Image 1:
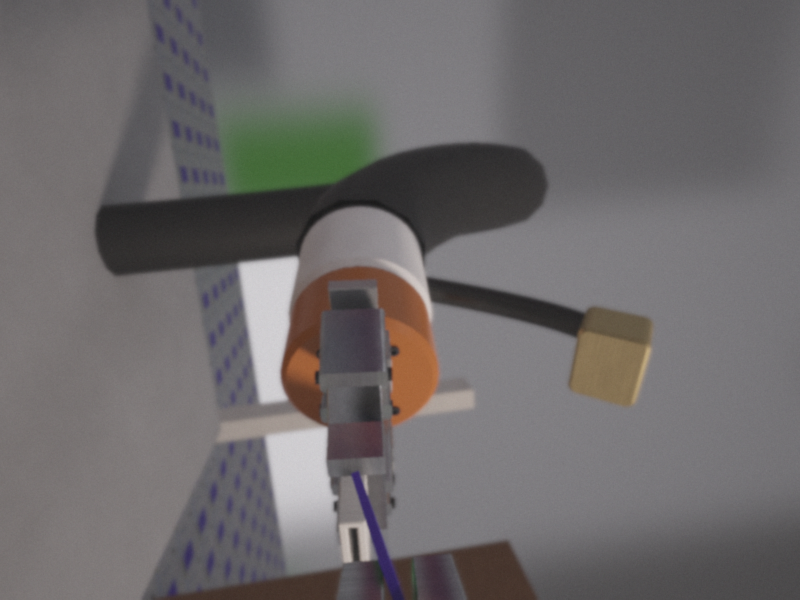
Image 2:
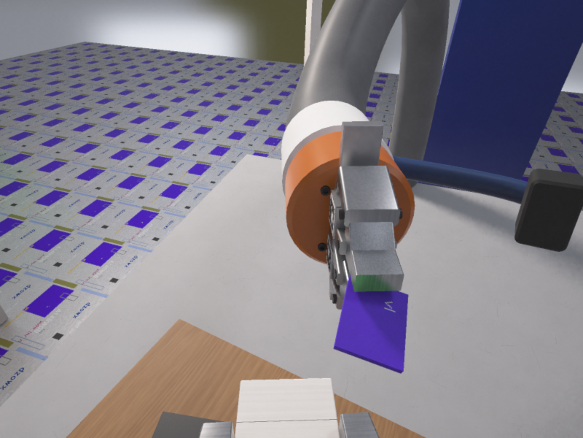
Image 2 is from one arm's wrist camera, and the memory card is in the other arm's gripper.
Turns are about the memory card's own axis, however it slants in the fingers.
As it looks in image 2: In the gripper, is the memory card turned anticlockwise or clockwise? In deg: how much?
clockwise, 14 deg
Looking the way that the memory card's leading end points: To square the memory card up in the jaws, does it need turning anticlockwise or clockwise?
clockwise
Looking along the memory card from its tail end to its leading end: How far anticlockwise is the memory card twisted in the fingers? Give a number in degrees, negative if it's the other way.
14
